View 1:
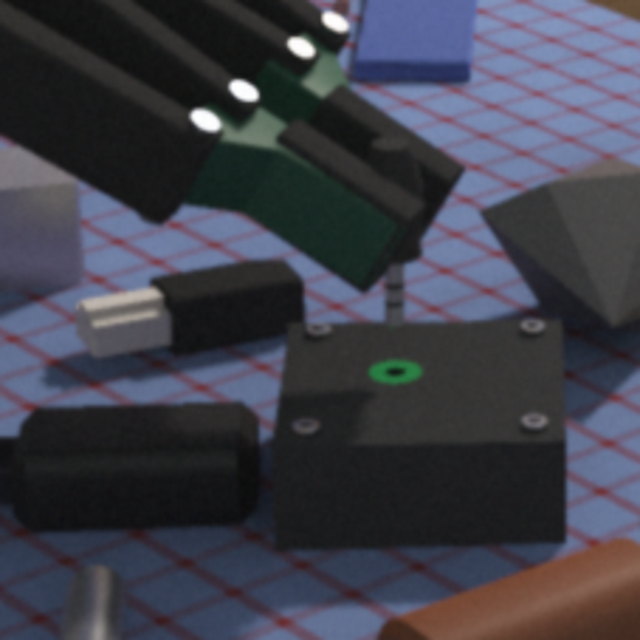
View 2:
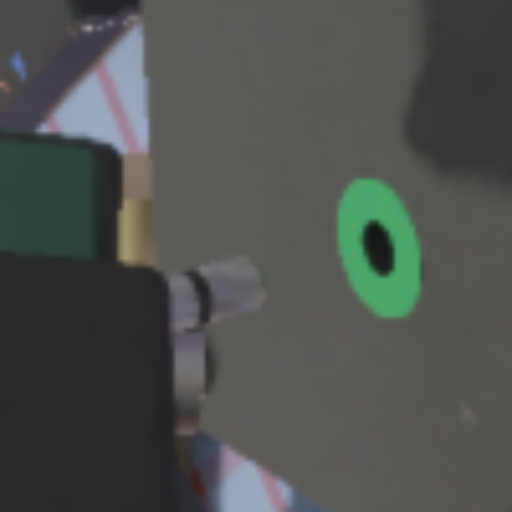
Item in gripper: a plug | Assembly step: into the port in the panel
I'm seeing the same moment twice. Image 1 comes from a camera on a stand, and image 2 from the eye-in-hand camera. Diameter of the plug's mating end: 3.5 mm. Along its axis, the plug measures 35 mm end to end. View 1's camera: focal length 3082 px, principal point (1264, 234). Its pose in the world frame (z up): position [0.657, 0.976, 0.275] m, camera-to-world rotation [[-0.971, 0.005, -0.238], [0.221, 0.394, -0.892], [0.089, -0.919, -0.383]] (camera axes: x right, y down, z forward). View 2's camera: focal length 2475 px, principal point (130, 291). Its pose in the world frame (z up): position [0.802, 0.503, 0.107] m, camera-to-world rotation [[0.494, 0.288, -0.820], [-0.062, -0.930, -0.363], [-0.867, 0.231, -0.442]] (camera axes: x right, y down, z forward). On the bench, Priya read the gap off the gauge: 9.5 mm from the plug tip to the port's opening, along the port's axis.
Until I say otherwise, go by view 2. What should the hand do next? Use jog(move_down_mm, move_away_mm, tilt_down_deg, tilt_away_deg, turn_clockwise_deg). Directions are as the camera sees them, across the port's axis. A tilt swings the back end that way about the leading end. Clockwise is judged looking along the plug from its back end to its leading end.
jog(0.0, -0.1, 0, 0, 0)
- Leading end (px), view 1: (395, 324)
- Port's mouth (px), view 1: (395, 372)
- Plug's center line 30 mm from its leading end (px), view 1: (391, 171)
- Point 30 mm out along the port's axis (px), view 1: (392, 220)
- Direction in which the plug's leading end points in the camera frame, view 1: [-0.09, 0.92, 0.39]
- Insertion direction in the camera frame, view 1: [-0.09, 0.92, 0.38]
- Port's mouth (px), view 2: (379, 248)
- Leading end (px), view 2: (255, 281)
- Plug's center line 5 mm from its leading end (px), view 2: (187, 299)
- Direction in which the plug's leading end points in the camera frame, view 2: [0.87, -0.23, 0.44]
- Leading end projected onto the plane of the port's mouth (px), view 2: (377, 248)
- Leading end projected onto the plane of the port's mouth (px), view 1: (396, 372)
